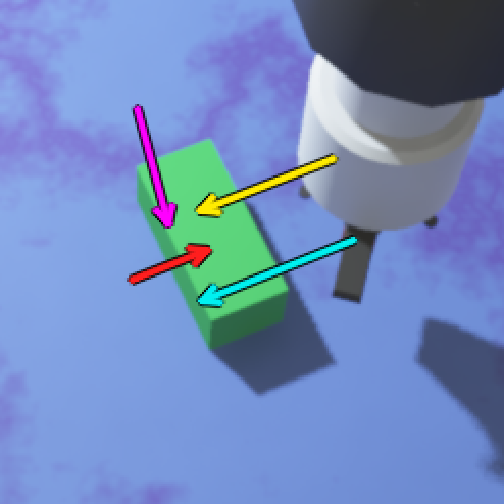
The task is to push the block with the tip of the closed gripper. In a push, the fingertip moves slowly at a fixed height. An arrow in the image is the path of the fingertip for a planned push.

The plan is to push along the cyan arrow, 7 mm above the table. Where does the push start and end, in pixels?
From (353, 239) to (201, 301)

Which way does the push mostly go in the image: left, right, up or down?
left

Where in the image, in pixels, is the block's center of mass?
(209, 243)

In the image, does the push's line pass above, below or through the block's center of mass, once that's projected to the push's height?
Below it

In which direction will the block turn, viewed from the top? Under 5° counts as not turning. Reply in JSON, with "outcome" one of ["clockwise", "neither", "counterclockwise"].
{"outcome": "clockwise"}
